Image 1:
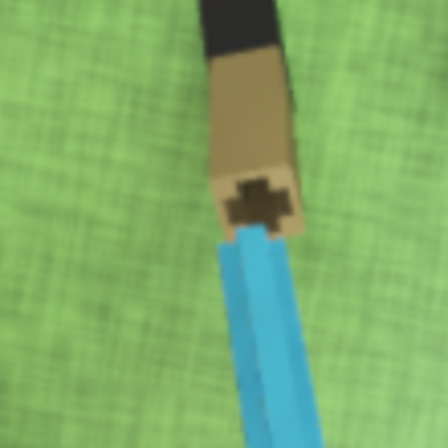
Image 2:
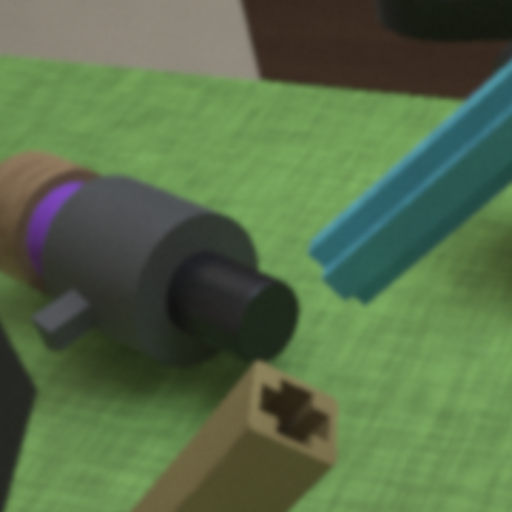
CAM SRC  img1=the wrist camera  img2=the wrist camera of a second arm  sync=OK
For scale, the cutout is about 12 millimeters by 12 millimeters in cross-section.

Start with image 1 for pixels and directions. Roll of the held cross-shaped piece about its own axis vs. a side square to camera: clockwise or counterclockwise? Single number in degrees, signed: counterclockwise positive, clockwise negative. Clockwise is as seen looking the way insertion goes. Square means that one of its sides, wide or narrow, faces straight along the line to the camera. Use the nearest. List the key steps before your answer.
Across its tip, its midline runs from (218, 254) to (284, 248)
Square to the camera, that would run from (218, 256) to (284, 246)
So it's rolled about 6° clockwise
Answer: -6

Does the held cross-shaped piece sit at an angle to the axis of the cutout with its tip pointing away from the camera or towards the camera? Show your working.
If it were straight, the held cross-shaped piece would be seen about 36° from end-on
It's seen about 45° from end-on
Its tail end leans 45 - 36 = 9° away from the camera, so its tip points towards the camera
Answer: Towards

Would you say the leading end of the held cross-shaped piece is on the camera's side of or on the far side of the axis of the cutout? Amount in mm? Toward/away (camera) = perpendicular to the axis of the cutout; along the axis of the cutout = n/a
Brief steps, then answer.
Image 1: tip at (251, 251), cutout at (258, 207)
Image 2: tip at (338, 273), cutout at (295, 412)
Let g be the gap along the axis, d the offset away from image 1's camera, and s the offset to the right in image 1
s ≈ -1.6 mm
In image 1 it looks 6.8 mm out along the axis: 0.55 g + 0.83 d + 0.01 s = 6.8
In image 2 it looks 18.1 mm out along the axis: 0.79 g + 0.16 d + 0.59 s = 18.1
Solving: g = 25.9 mm, d = -9.0 mm
Answer: Camera's side, 9.0 mm

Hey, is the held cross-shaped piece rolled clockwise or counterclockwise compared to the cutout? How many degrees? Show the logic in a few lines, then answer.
Across its tip, its midline runs from (218, 254) to (284, 248)
Matched to the cutout, that would run from (219, 258) to (283, 244)
So it's rolled about 11° clockwise
Answer: Clockwise, 11 degrees

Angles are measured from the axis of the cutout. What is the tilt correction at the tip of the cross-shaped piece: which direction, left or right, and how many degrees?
Right, 5°
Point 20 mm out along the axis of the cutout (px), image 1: (262, 274)
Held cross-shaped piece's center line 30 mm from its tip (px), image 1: (276, 398)
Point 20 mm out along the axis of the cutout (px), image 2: (370, 330)
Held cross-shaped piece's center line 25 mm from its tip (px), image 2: (473, 156)
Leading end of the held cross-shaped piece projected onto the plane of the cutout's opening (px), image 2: (242, 387)
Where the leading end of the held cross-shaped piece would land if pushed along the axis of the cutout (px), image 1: (247, 164)
